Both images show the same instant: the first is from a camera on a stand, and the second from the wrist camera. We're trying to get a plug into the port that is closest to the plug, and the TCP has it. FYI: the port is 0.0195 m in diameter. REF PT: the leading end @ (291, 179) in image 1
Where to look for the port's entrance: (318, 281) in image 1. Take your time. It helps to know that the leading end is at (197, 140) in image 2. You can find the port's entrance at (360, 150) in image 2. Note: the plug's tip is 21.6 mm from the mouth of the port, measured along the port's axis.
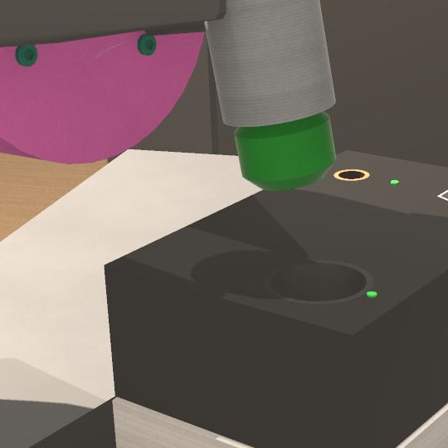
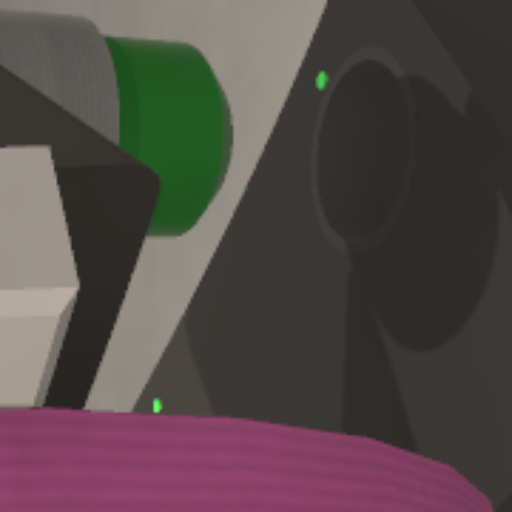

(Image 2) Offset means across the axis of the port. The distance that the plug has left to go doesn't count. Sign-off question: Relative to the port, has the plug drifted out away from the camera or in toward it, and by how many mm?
In toward the camera, 5.0 mm

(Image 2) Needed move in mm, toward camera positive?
-5.0 mm

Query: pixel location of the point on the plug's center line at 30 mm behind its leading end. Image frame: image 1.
(264, 28)

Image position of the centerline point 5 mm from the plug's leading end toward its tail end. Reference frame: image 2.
(152, 138)

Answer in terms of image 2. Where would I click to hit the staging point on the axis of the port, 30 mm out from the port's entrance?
(102, 123)

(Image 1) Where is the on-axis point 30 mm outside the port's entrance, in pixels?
(316, 138)

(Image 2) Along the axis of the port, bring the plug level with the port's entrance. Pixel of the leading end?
(383, 159)

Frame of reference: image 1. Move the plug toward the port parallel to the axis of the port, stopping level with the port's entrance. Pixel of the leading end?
(293, 281)

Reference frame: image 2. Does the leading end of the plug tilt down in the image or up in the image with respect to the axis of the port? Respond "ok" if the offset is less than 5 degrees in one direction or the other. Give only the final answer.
ok

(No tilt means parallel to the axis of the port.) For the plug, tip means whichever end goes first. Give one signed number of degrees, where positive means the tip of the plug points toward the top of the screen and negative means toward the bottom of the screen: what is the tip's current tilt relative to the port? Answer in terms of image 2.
3

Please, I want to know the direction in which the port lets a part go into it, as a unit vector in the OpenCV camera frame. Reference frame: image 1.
[0.05, 0.93, 0.36]

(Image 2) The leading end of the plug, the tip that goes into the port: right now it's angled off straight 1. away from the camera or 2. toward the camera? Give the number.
1

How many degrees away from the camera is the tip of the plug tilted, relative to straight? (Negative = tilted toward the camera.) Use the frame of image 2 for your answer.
8°

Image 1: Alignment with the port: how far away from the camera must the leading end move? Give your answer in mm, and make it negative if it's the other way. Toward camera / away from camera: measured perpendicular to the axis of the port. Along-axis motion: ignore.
-0.5
